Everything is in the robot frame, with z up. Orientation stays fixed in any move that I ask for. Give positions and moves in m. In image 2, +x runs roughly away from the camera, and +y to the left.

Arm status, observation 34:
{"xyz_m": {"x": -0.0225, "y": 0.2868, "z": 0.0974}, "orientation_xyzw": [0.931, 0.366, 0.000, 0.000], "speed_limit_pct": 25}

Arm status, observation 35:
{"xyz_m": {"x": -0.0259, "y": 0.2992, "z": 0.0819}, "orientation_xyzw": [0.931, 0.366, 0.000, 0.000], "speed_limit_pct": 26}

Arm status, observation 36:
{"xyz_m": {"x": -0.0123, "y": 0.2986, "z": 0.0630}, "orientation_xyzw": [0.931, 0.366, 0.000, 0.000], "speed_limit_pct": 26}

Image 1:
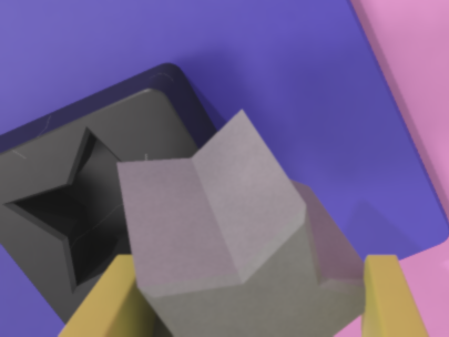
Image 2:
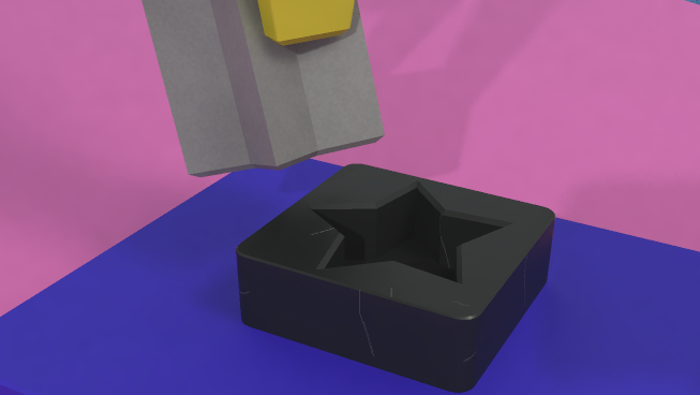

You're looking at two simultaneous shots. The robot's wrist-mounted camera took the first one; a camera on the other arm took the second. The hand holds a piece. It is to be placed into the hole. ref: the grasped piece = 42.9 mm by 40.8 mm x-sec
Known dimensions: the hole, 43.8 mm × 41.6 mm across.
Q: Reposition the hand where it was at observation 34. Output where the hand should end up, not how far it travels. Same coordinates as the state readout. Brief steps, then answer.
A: Now at {"x": -0.0123, "y": 0.2986, "z": 0.0630}
Move by {"x": -0.0102, "y": -0.0118, "z": 0.0344}
x: -0.0123 - 0.0102 = -0.0225
y: 0.2986 - 0.0118 = 0.2868
z: 0.0630 + 0.0344 = 0.0974
Answer: {"x": -0.0225, "y": 0.2868, "z": 0.0974}

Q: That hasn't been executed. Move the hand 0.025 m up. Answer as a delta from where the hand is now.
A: {"x": 0.0000, "y": 0.0000, "z": 0.0250}

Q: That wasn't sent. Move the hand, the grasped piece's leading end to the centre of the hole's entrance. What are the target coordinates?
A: {"x": -0.0222, "y": 0.2725, "z": 0.0521}
